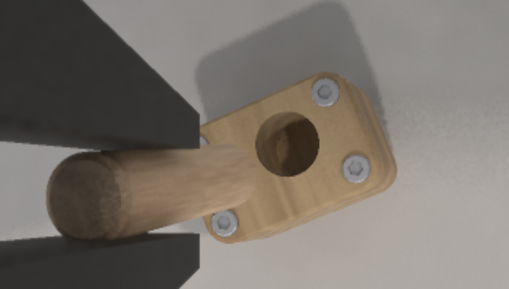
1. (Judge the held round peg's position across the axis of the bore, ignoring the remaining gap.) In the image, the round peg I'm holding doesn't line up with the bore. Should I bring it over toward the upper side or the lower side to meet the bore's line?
upper

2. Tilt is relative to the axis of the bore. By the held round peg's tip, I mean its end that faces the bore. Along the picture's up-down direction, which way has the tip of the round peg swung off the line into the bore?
Upward
